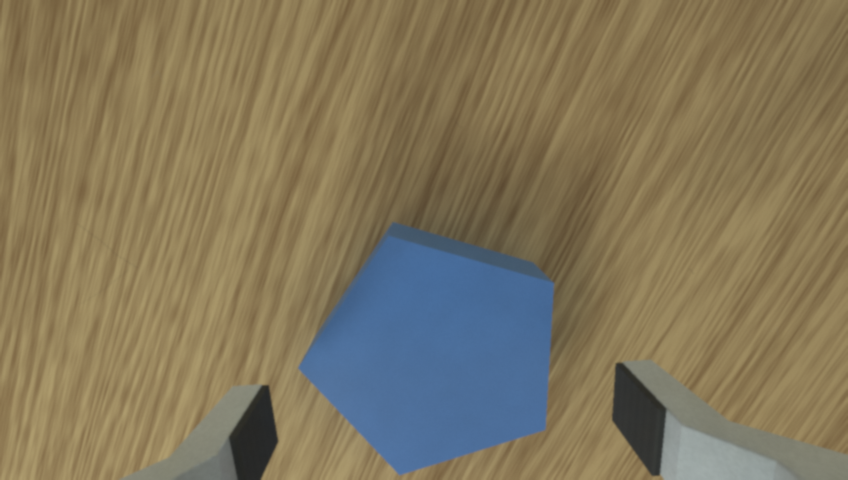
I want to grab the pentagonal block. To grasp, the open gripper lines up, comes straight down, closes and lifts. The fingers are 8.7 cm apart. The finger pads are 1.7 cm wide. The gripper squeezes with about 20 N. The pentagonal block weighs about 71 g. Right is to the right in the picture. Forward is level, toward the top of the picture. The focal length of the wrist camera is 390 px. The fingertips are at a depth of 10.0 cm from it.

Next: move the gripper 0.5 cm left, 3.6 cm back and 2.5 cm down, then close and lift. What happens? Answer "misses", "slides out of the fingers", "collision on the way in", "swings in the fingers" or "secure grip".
slides out of the fingers

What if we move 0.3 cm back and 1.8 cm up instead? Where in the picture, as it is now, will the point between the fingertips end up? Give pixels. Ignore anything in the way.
(450, 467)

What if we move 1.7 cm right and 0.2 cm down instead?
(508, 395)

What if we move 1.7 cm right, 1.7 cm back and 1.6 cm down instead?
(496, 419)
